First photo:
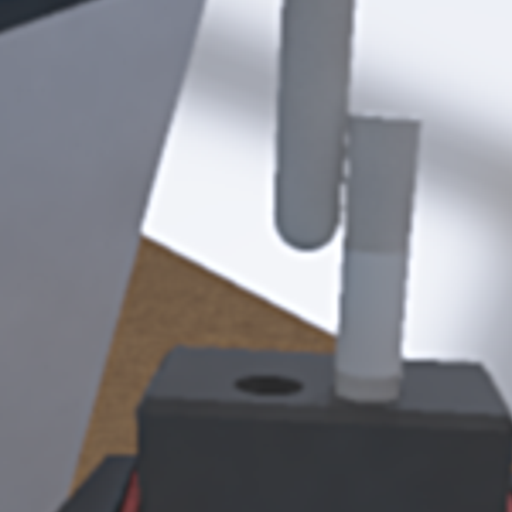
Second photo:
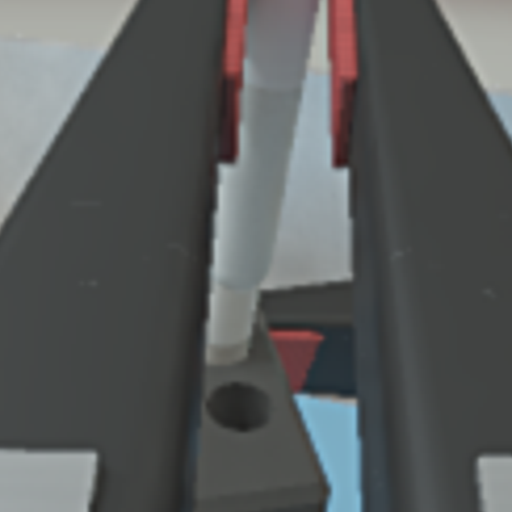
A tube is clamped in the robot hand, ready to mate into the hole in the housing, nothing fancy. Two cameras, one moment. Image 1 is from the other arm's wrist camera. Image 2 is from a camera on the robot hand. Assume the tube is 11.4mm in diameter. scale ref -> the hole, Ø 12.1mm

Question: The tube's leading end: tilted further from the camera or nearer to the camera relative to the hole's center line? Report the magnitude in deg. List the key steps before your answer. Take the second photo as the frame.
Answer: If it were straight, the tube would be seen about 53° from end-on
It's seen about 54° from end-on
Its rear end leans 54 - 53 = 1° further from the camera, so its leading end points nearer to the camera
Final answer: nearer, 1°
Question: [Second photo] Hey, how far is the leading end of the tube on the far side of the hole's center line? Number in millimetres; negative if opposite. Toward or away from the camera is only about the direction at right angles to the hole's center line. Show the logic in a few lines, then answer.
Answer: The second photo: leading end at x=235, y=283, hole at x=240, y=406
The first photo: leading end at x=305, y=251, hole at x=269, y=385
Let g be the gap along the axis, d the offset away from the second photo's camera, and s the offset to the right in the second photo
s ≈ -4.3 mm
In the second photo it looks 19.6 mm out along the axis: 0.74 g + 0.67 d + 0.01 s = 19.6
In the first photo it looks 22.5 mm out along the axis: 0.95 g - 0.11 d - 0.28 s = 22.5
Solving: g = 22.9 mm, d = 4.0 mm
Final answer: +4.0
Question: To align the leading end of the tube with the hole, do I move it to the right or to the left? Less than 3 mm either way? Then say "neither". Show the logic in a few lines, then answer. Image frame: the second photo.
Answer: Leading end at x=235, y=283, hole at x=240, y=406
Gap along the axis ≈ 22.8 mm
Pushed straight in, it lands at x=218, y=387
Its miss has a component of 24.4 px to the left
Scale that way ≈ 5.6 px/mm
Offset = 24.4 / 5.6 = 4.4 mm
Final answer: right
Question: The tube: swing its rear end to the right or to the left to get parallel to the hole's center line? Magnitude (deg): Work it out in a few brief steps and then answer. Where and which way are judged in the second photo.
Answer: Leading end at x=235, y=283
50 mm back along its center line: x=279, y=22
If it were straight, that would be at x=276, y=24
The difference has a component of 2.3 px to the right
At about 6.33 px/mm, that's 2.3 / 6.33 = 0.4 mm
Its rear end leans asin(0.4 / 50) = 0° that way
Final answer: 0°
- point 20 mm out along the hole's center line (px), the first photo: x=272, y=269
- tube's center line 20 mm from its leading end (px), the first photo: x=311, y=125
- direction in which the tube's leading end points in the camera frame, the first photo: [-0.08, 0.92, 0.39]
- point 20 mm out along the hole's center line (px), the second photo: x=255, y=315
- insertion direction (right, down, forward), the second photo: [-0.17, 0.91, 0.37]
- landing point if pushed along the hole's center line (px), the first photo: x=299, y=382
